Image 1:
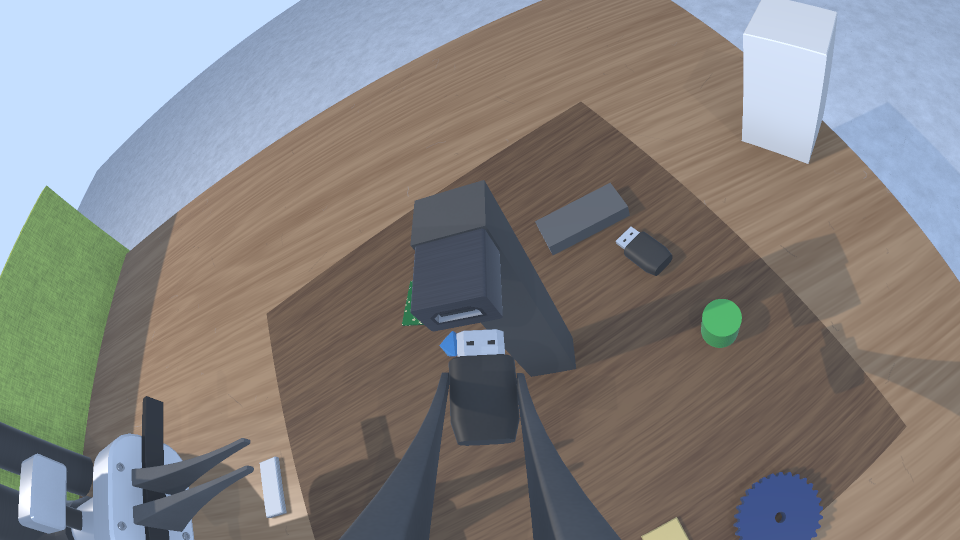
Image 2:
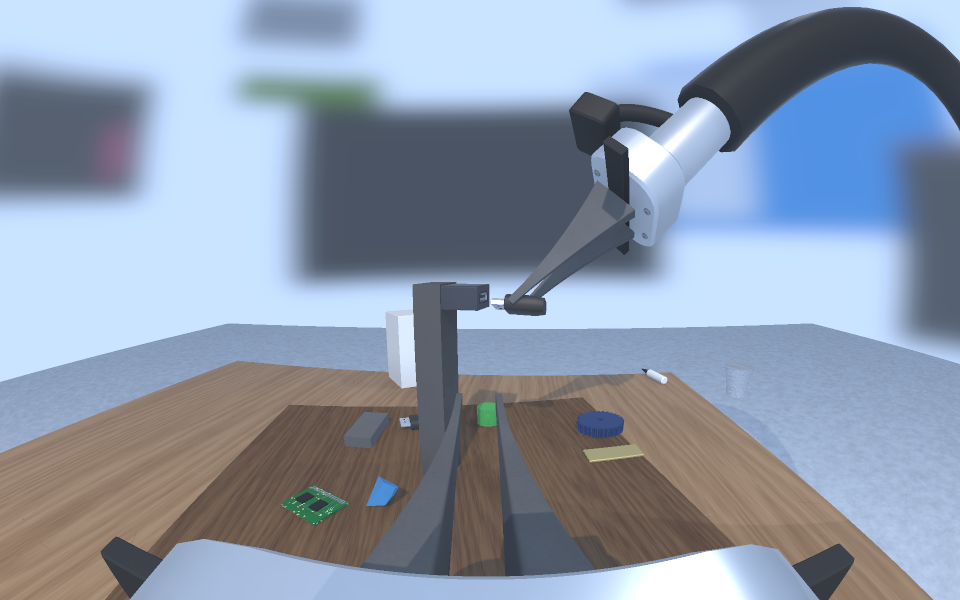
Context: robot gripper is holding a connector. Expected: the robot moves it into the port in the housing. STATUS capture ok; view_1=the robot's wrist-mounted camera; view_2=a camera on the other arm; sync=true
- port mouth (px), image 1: (456, 315)
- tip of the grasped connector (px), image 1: (479, 332)
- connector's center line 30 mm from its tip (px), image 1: (485, 430)
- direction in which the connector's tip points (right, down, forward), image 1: [-0.06, -0.84, 0.53]
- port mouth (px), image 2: (483, 296)
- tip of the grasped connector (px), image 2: (493, 303)
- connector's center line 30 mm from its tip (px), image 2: (539, 306)
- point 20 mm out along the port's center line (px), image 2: (514, 297)
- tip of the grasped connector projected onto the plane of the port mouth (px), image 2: (486, 303)
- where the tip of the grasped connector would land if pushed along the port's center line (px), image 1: (479, 318)
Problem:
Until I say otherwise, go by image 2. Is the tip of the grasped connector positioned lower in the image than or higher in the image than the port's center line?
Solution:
lower
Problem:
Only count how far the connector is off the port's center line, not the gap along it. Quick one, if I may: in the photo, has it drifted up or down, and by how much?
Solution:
Down, 4.0 mm
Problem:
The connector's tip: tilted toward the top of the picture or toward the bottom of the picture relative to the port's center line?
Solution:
up
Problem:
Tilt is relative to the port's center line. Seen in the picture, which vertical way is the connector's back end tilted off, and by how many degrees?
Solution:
Down, 2°
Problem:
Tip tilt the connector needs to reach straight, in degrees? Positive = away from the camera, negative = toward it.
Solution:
+2°
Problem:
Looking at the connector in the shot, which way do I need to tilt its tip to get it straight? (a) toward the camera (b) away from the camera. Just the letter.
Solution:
b
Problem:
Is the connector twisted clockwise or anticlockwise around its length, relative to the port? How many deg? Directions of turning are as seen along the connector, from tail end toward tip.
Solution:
clockwise, 22°
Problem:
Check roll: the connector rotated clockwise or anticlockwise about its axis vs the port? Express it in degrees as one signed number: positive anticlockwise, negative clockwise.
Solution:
-22
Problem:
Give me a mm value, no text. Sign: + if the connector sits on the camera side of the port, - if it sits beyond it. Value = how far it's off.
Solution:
-5.9
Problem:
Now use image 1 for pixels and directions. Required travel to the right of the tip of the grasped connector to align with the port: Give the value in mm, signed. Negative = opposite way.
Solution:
-6.9
